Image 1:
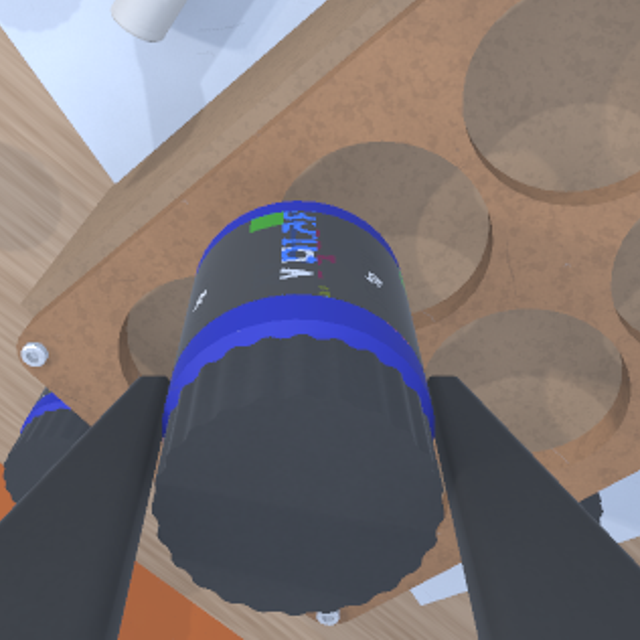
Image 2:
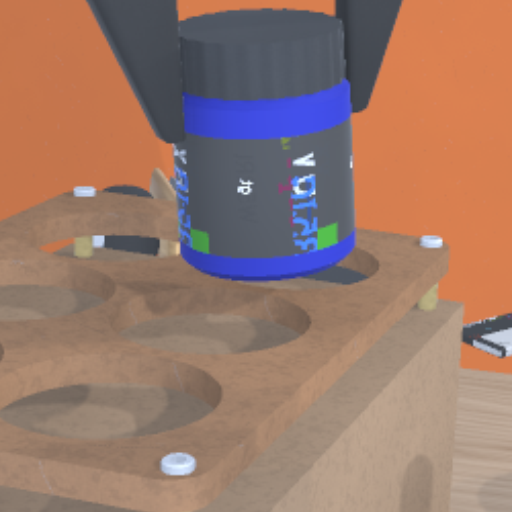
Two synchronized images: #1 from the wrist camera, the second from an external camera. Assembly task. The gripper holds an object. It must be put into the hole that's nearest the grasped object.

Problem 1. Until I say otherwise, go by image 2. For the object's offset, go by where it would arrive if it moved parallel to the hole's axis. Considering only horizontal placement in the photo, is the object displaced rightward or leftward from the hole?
It's displaced rightward.
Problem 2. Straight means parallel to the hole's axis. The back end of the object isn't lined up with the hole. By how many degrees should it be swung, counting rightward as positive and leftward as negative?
+5°
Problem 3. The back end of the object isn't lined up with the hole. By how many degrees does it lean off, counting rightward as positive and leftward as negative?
-5°
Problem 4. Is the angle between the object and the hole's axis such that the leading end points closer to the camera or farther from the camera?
Farther
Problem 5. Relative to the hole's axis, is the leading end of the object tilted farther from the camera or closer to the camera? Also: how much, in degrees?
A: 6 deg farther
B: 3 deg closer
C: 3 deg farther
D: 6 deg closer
C
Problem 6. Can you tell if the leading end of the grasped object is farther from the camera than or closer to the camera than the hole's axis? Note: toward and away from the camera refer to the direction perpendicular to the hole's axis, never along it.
Farther
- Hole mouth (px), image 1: [381, 242]
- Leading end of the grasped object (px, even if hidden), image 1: [298, 289]
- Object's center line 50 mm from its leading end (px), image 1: [298, 495]
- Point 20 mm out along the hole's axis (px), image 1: [381, 297]
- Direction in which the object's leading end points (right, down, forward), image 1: [0.00, -0.38, 0.93]
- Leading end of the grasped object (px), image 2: [269, 253]
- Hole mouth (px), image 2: [211, 319]
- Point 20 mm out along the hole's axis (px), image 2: [214, 232]
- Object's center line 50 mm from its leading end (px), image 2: [257, 37]
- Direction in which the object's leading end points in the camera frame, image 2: [0.00, 0.96, 0.29]
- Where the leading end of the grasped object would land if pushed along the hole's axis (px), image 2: [267, 304]
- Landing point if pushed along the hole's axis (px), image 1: [304, 256]
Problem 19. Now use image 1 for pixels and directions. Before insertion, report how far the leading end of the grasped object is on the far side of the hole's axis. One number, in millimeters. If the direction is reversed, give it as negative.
5
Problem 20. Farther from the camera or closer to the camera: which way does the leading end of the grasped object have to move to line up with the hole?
Closer
